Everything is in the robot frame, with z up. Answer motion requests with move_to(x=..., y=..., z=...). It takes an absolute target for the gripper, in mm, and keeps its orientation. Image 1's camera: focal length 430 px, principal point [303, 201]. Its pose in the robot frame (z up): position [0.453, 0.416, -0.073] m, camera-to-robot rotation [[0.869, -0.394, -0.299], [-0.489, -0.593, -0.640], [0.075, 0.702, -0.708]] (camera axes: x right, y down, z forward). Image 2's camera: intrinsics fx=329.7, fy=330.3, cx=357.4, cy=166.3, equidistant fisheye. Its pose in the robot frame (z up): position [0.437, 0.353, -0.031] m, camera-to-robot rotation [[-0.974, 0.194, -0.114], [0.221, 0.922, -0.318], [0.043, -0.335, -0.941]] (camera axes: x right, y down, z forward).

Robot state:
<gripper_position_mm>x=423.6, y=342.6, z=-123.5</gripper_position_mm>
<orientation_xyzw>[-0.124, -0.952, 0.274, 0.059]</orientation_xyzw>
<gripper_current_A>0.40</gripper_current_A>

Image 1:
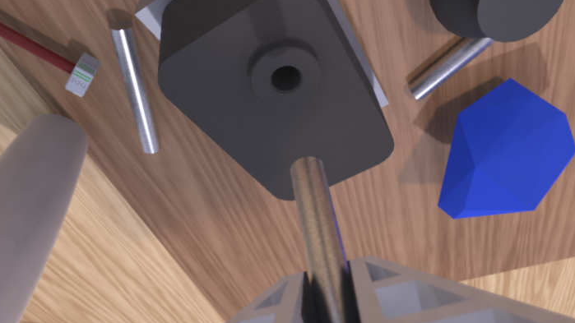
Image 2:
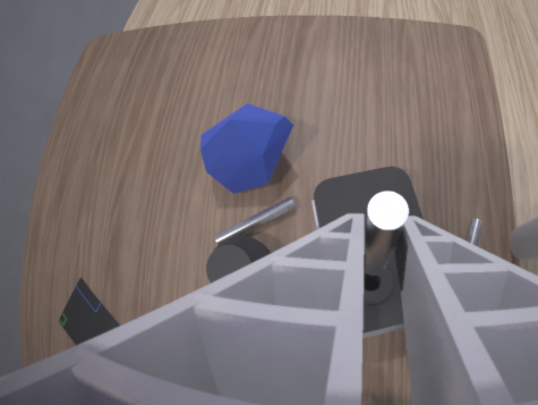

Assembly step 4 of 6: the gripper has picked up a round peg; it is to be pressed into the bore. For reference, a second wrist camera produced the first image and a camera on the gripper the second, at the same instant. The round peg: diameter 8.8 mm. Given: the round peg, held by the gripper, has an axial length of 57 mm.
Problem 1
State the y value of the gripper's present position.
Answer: 342.6 mm
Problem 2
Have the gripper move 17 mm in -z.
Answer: move_to(x=423.6, y=342.6, z=-140.5)
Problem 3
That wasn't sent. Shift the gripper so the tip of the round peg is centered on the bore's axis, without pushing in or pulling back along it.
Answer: move_to(x=423.5, y=343.6, z=-123.3)
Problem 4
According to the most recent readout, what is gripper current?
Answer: 0.40 A
